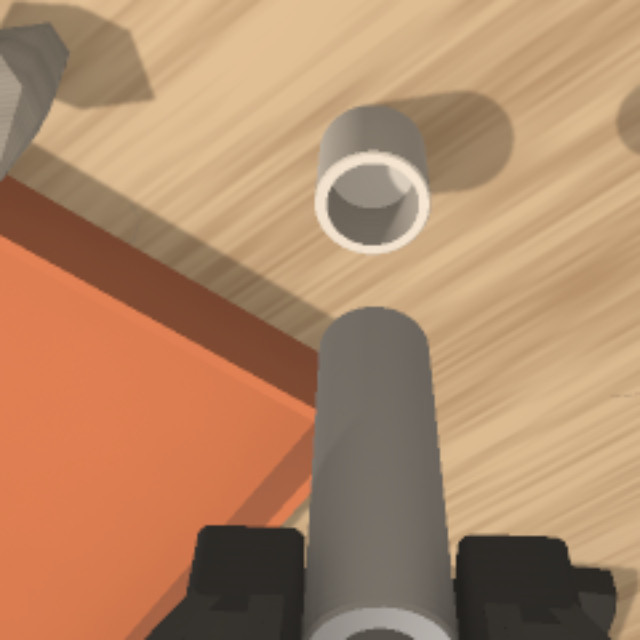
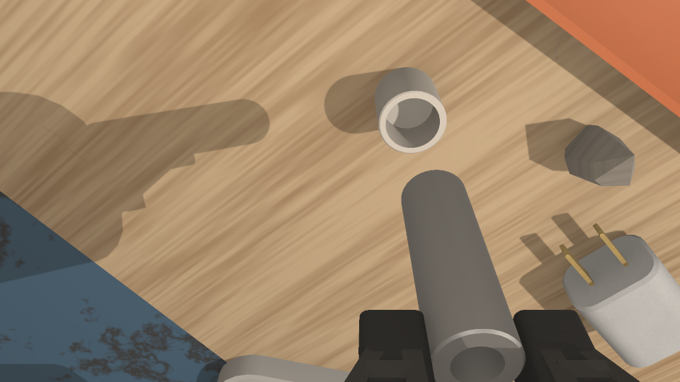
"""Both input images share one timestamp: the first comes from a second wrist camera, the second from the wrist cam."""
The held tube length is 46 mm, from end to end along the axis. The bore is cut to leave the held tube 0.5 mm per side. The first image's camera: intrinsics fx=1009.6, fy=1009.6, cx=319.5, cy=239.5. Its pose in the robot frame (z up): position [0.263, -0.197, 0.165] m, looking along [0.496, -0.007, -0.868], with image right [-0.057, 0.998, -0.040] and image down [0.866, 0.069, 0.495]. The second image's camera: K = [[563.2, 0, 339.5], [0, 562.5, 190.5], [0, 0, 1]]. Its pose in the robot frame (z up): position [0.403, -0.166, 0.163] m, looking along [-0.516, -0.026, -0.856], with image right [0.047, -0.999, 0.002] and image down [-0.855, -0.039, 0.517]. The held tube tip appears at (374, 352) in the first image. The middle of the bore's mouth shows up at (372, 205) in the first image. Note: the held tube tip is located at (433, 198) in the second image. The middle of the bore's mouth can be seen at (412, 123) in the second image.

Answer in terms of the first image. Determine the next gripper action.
It's lined up and straight, so guide it straight in.
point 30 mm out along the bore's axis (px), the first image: (373, 307)
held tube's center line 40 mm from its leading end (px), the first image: (379, 602)
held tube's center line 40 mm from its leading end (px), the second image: (469, 334)
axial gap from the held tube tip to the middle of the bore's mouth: 0.0399 m
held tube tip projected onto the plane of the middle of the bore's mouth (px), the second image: (412, 122)
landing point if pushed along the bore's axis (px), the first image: (372, 207)
